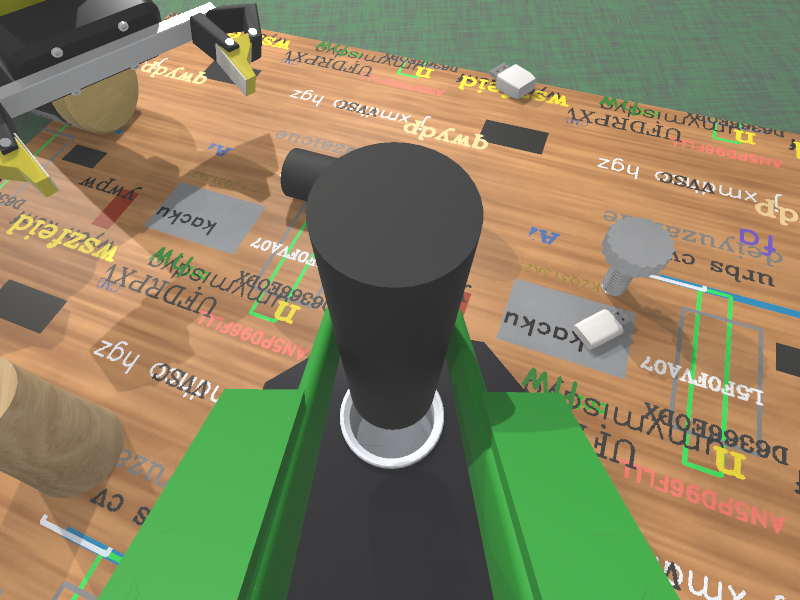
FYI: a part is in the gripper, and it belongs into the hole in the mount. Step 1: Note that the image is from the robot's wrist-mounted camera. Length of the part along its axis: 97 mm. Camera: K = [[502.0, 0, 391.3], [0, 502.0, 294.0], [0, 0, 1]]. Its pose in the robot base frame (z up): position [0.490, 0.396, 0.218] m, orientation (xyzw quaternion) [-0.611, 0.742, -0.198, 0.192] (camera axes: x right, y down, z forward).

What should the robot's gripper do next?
Swing the part's back end 5° further from the camera, pivoting on its tip. Then slide it straight in.
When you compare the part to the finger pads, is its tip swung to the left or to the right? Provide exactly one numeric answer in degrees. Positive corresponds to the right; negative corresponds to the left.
0
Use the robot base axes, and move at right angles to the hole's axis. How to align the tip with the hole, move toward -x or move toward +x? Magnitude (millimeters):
+x, 0.3 mm
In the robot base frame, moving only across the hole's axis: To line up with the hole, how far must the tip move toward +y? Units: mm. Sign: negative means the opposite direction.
1.4
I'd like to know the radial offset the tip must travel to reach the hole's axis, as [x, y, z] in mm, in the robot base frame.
[0.3, 1.4, 0.0]
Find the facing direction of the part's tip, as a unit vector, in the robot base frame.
[0.10, 0.03, -1.00]
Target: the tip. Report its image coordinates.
[392, 387]
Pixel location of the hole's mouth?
[391, 413]
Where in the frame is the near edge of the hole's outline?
[396, 456]
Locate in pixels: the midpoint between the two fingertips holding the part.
[393, 333]
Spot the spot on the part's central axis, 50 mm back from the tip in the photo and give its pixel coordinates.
[393, 327]
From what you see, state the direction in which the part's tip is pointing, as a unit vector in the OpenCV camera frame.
[0.00, 0.45, 0.89]
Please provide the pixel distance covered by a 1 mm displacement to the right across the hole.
2.7
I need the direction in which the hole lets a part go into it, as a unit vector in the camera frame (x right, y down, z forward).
[0.04, 0.53, 0.85]
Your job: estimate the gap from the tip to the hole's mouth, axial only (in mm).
26.6 mm
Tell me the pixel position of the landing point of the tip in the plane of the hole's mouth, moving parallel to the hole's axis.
[395, 413]
